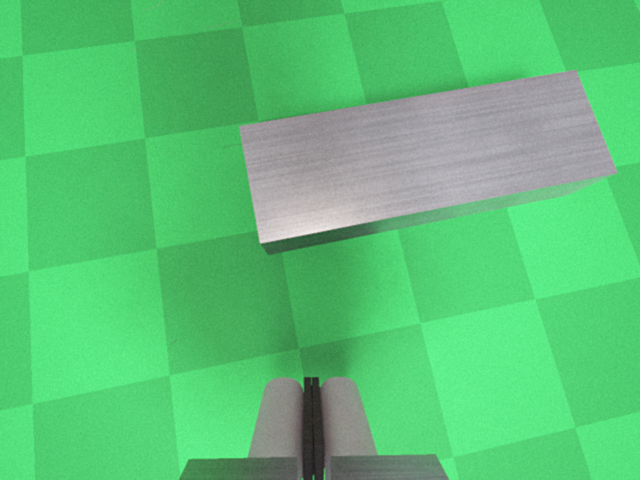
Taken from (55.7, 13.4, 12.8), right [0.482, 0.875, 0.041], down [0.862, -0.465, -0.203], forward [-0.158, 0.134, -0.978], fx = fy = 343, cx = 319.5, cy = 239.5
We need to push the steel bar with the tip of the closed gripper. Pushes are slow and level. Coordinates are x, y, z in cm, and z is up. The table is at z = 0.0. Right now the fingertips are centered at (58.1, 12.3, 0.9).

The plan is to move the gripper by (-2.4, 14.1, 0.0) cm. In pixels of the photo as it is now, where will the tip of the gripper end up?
(598, 145)

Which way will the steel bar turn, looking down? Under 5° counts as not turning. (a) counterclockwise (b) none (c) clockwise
a

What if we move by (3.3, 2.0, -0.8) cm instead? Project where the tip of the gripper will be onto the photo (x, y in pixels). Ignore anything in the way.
(410, 446)
